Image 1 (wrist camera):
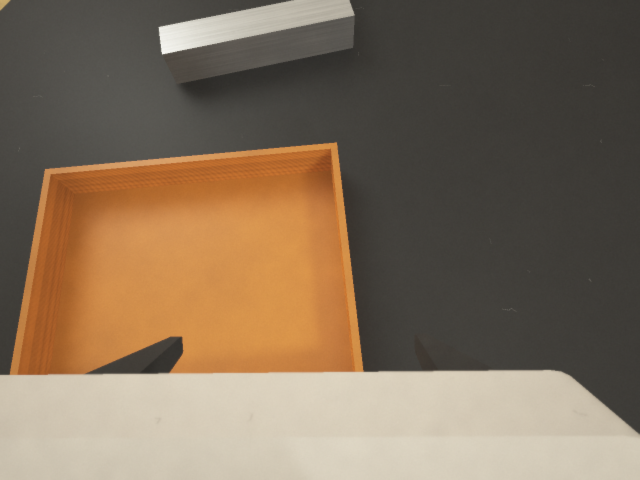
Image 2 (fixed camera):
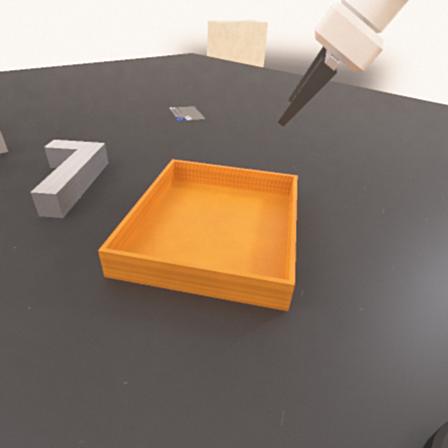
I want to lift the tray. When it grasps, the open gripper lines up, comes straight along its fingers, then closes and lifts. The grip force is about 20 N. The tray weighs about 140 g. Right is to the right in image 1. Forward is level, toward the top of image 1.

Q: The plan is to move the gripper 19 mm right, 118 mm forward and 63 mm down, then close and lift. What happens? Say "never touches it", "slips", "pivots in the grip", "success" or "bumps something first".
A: never touches it

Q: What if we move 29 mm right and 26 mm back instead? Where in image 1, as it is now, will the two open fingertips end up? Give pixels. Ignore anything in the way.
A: (265, 430) and (518, 428)

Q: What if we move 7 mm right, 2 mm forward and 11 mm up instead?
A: (192, 332) and (442, 329)

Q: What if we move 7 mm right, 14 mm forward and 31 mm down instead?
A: (227, 320) and (415, 318)

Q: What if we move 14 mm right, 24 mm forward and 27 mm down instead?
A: (244, 294) and (432, 291)

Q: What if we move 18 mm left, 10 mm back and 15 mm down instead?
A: (143, 379) and (357, 377)

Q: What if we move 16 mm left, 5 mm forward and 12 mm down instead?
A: (151, 335) and (362, 332)

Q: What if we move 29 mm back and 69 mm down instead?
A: (225, 427) and (393, 426)

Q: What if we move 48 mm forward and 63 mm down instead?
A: (235, 264) and (386, 262)
